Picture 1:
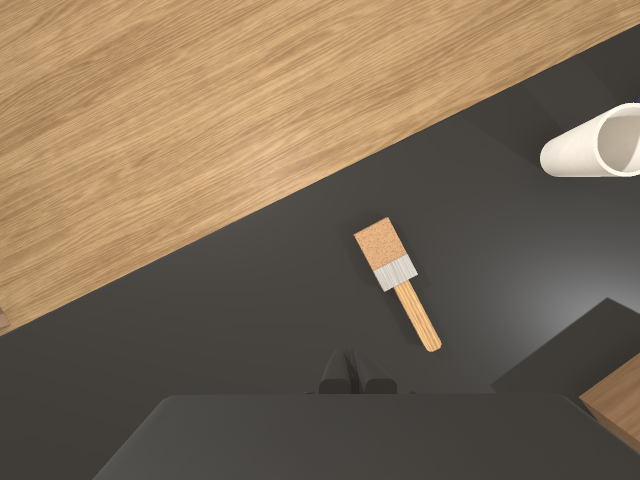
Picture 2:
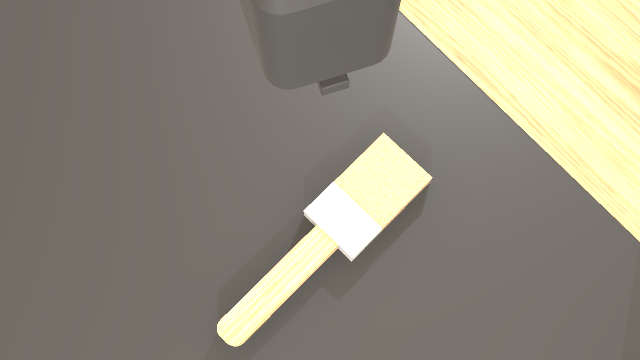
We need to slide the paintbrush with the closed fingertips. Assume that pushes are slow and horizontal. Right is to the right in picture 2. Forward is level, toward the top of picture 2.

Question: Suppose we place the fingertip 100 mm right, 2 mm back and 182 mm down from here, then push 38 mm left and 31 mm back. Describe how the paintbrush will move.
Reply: It slides along with almost no turn.
